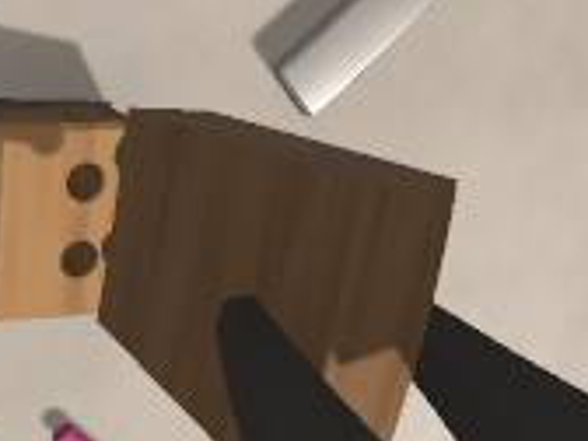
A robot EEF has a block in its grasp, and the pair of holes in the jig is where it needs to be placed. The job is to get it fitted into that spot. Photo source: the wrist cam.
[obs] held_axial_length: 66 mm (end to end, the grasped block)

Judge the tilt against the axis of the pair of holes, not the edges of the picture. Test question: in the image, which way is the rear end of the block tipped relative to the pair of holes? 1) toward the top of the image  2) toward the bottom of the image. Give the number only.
1
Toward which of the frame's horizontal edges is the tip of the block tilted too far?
Toward the bottom edge
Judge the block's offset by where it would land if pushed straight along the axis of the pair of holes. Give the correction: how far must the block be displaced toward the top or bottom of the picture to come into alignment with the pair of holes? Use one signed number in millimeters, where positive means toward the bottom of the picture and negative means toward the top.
+11 mm
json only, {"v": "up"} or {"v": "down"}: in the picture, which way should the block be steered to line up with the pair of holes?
{"v": "down"}
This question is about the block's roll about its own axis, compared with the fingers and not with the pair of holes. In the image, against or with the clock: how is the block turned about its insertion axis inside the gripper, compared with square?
with the clock
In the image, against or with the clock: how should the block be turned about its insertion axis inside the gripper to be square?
against the clock
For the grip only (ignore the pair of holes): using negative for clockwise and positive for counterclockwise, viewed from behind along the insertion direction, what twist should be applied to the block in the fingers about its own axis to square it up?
4°
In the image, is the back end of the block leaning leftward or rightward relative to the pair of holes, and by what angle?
Rightward, 3°
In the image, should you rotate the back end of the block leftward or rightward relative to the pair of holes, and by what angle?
Leftward, 3°
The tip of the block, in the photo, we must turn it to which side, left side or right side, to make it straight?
right
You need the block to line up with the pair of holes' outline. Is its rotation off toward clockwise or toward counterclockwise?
It's off toward clockwise.
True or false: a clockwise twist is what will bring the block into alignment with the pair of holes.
False
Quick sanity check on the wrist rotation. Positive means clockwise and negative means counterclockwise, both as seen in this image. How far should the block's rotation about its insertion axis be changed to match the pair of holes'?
-4°
